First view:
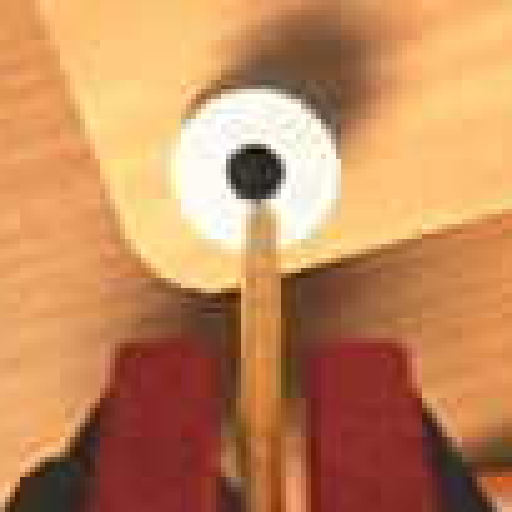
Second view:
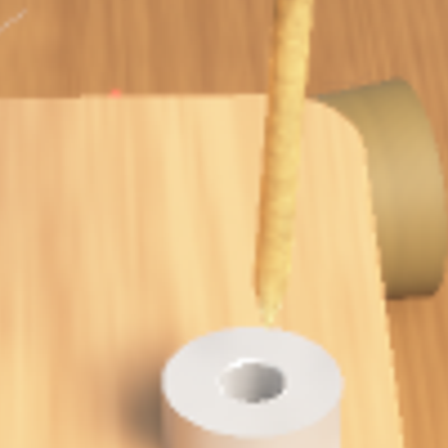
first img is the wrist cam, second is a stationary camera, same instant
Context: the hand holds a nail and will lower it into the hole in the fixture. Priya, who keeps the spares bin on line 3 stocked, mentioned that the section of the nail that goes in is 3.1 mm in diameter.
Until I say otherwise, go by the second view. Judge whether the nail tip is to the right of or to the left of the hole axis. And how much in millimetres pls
1 mm right

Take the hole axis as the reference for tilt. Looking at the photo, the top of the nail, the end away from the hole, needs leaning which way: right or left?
left
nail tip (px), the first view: (260, 202)
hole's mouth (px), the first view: (255, 173)
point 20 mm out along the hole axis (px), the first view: (245, 246)
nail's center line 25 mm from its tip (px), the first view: (260, 316)
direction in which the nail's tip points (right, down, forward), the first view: [0.00, -0.49, 0.87]
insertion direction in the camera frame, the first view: [0.04, -0.46, 0.89]
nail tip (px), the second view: (267, 327)
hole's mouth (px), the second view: (252, 381)
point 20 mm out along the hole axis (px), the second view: (255, 189)
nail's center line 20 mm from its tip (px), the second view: (283, 129)
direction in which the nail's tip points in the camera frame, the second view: [-0.09, 0.82, 0.57]
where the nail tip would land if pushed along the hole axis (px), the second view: (266, 378)
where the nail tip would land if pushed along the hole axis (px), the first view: (263, 183)

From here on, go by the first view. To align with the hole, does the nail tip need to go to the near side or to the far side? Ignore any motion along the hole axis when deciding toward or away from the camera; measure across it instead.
near side

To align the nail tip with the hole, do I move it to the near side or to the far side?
near side

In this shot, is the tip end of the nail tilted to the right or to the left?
It's tilted to the left.

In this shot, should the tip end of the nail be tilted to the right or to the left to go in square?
It should be tilted to the right.
